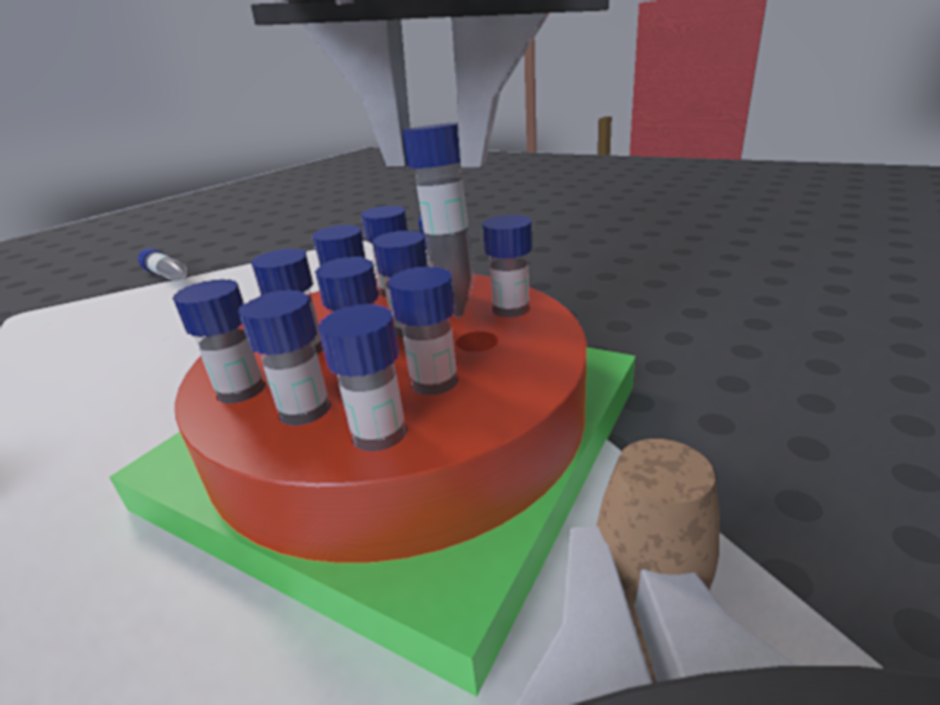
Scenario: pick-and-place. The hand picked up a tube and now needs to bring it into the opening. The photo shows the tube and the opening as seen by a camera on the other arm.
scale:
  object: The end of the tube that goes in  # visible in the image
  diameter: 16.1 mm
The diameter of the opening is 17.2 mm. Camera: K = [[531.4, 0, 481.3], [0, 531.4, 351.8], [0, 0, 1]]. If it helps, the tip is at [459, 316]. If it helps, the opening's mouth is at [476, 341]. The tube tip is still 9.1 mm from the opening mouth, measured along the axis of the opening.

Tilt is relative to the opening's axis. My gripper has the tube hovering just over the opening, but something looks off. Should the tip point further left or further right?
Further left.
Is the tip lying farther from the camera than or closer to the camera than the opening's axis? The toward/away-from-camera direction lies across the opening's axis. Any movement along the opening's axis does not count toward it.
farther
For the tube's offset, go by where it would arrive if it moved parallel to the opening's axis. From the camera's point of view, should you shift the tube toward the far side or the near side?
The near side
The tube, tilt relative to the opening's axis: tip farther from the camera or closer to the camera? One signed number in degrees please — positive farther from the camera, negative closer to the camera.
-4
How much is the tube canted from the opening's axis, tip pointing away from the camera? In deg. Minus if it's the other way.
-4
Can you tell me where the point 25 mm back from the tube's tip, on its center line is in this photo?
[450, 255]
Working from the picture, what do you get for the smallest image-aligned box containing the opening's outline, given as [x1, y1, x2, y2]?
[455, 331, 498, 352]
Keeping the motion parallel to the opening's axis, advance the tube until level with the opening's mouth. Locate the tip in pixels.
[461, 336]
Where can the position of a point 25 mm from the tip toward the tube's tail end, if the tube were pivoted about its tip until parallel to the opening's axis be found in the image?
[453, 256]
